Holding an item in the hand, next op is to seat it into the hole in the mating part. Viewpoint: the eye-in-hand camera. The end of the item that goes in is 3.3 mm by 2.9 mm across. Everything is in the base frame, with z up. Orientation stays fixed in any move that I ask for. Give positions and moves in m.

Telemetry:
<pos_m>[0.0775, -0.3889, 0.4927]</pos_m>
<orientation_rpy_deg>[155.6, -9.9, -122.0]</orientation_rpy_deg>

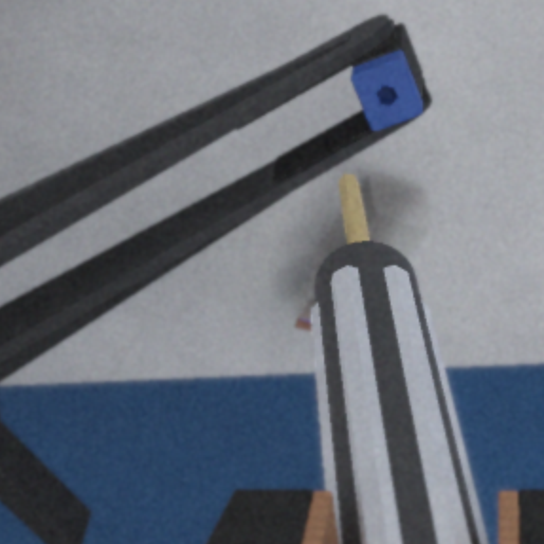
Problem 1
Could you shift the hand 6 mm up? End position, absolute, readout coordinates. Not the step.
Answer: [0.0775, -0.3889, 0.4987]
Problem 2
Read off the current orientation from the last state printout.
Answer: [155.6, -9.9, -122.0]
